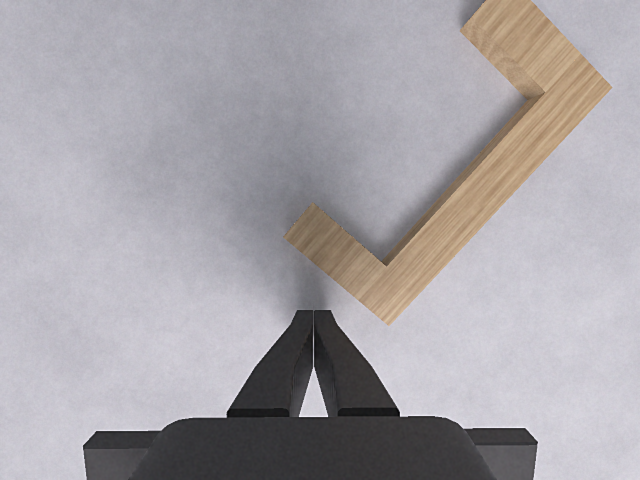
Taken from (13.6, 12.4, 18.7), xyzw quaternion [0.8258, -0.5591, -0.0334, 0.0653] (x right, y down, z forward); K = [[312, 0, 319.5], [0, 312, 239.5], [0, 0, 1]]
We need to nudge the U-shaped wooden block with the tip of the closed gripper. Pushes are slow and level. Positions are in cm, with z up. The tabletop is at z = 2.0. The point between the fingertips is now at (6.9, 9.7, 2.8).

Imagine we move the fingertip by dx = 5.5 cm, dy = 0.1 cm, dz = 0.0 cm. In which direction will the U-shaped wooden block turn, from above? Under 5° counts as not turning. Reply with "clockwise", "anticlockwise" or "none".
clockwise
